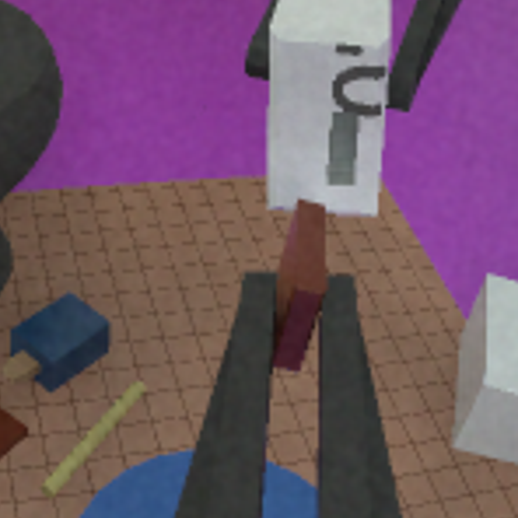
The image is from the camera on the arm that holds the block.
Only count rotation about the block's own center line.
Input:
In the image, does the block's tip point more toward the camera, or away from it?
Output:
away
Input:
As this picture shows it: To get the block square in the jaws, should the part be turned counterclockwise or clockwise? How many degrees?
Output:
counterclockwise, 12°
